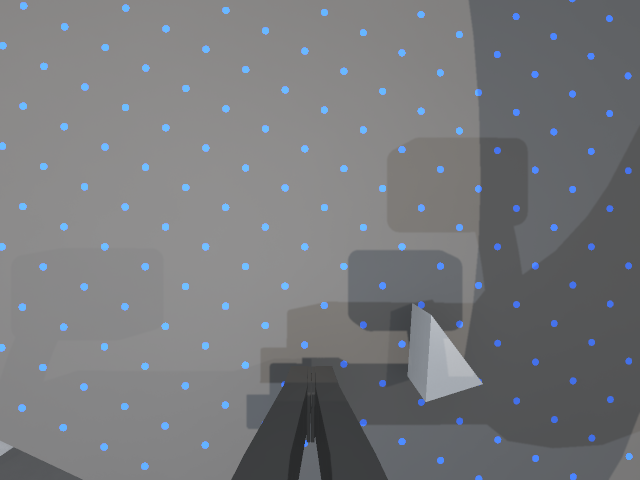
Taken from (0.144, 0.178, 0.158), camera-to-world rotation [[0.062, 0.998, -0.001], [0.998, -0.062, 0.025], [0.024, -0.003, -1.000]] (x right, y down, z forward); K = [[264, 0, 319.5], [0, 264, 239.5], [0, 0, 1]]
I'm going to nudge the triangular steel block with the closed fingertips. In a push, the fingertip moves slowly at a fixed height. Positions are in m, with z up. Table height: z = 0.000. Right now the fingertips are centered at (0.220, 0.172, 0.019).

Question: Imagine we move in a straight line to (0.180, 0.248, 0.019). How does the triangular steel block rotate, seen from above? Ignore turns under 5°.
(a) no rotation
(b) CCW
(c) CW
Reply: c
